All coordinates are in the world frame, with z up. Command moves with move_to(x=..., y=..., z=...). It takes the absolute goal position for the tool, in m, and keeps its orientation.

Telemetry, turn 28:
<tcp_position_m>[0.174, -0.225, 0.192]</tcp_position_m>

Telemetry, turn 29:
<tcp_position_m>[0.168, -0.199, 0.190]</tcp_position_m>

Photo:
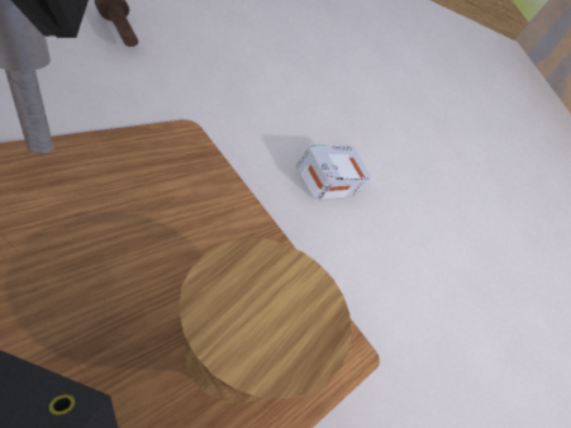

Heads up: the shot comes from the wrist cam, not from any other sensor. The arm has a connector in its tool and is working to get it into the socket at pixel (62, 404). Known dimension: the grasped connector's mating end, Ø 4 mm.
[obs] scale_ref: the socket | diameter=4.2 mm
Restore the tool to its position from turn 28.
move_to(x=0.174, y=-0.225, z=0.192)

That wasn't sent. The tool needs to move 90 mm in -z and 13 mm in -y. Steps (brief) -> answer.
Now at [0.168, -0.199, 0.190]
Move by [0.000, -0.013, -0.090]
x: 0.168 + 0.000 = 0.168
y: -0.199 - 0.013 = -0.212
z: 0.190 - 0.090 = 0.100
Answer: move_to(x=0.168, y=-0.212, z=0.100)
